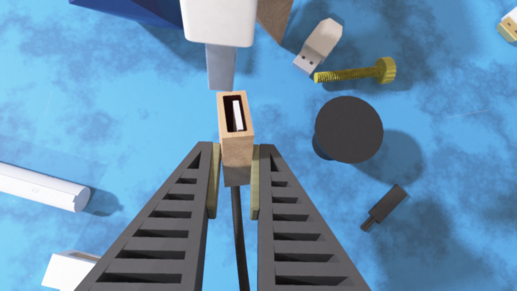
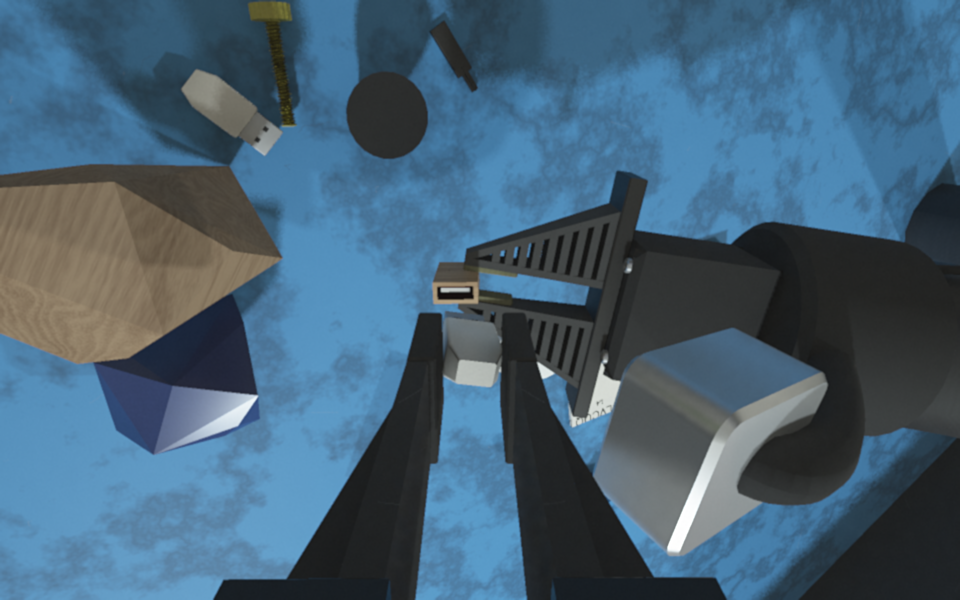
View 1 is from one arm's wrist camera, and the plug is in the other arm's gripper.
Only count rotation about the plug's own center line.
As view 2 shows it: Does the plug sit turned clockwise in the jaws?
yes
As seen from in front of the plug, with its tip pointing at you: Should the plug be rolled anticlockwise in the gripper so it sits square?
no
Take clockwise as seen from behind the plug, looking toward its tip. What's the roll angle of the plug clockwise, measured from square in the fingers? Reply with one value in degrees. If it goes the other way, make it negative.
+10
